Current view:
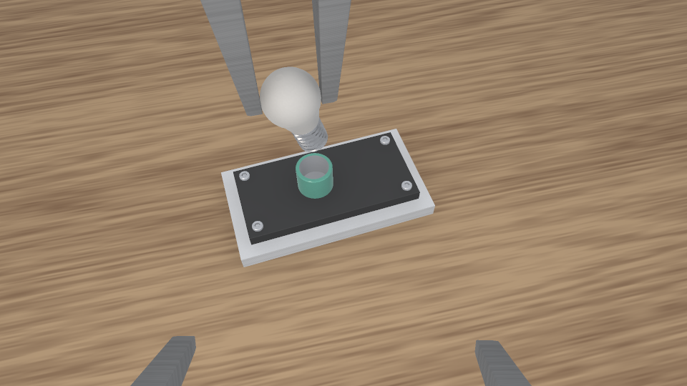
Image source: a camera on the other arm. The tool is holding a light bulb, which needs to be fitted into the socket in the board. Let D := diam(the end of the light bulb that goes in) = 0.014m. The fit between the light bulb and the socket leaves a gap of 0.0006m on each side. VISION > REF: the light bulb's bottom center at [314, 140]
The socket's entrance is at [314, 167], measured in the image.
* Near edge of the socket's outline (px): [315, 179]
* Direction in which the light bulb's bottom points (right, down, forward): [0.27, 0.49, 0.82]
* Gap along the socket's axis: 31.2 mm
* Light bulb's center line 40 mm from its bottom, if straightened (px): [308, 73]
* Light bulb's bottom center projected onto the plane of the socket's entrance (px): [317, 180]
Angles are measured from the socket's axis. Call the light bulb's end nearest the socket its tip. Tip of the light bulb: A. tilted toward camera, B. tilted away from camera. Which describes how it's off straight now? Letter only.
B
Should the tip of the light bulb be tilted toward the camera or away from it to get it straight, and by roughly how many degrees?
Toward the camera, 2°
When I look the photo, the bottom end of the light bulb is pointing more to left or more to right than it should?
right
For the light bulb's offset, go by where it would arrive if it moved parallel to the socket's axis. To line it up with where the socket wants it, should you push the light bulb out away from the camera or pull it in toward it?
Push out
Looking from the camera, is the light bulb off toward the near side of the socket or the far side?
Near side
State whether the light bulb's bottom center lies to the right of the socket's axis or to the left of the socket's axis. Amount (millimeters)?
Right, 1.1 mm
